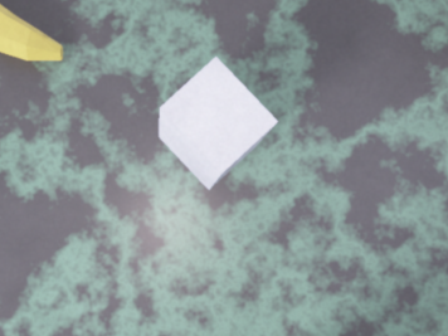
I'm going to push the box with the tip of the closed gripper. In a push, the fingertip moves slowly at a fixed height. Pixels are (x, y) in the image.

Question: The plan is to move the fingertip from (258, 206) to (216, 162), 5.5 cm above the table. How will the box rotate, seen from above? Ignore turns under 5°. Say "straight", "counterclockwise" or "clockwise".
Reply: clockwise
